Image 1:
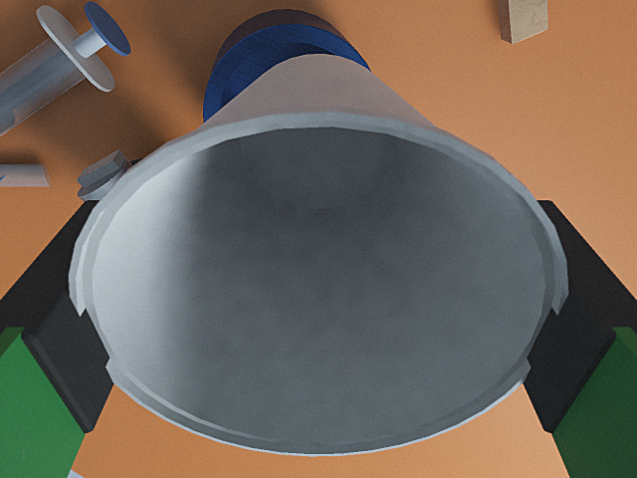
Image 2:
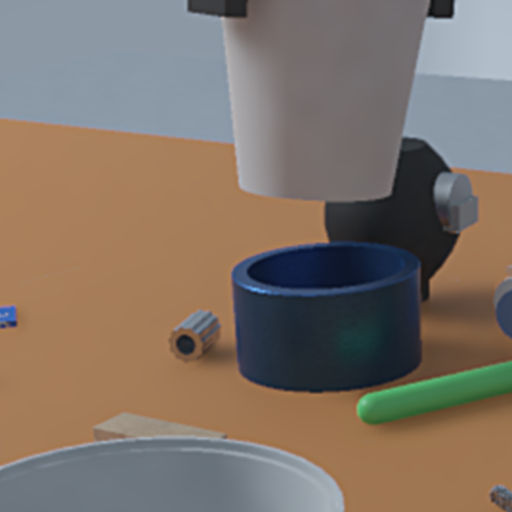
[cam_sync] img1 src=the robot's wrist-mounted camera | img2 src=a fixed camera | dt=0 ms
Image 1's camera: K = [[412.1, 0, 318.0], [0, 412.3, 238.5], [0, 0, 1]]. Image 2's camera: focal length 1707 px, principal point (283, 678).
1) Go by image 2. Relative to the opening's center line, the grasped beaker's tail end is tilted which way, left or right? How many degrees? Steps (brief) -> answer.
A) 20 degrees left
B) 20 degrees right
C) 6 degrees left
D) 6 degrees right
Tip at (315, 188)
50 mm back along its center line: (322, 38)
If it were straight, that would be at (307, 40)
The difference has a component of 14.6 px right
At about 2.93 px/mm, that's 14.6 / 2.93 = 5.0 mm
Its tail end leans asin(5.0 / 50) = 6° that way, so its tip points left
=> D

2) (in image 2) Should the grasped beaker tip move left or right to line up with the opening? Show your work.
Tip at (315, 188), opening at (325, 266)
Gap along the axis ≈ 30.0 mm
Pushed straight in, it lands at (319, 272)
Its miss has a component of 6.1 px left
Scale that way ≈ 2.74 px/mm
Offset = 6.1 / 2.74 = 2.2 mm
=> right

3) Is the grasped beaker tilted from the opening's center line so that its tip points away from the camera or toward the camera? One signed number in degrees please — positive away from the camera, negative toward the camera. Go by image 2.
-5

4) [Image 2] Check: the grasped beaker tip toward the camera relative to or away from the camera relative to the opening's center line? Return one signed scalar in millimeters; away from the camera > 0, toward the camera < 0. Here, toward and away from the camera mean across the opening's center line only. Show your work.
Image 2: tip at (315, 188), opening at (325, 266)
Image 1: tip at (318, 140), opening at (294, 122)
Let g be the gap along the axis, d the offset away from image 2's camera, and s the offset to the right in image 2
s ≈ -2.2 mm
In image 2 it looks 27.0 mm out along the axis: 0.96 g + 0.27 d = 27.0
In image 1 it looks 6.5 mm across the axis (right is positive): -0.69 d - 0.73 s = 6.5
Solving: g = 30.1 mm, d = -7.1 mm
=> -7.1
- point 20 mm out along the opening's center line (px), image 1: (298, 143)
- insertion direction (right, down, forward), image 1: [-0.13, -0.59, 0.80]
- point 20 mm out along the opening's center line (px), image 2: (322, 211)
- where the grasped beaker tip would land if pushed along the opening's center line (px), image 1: (308, 110)
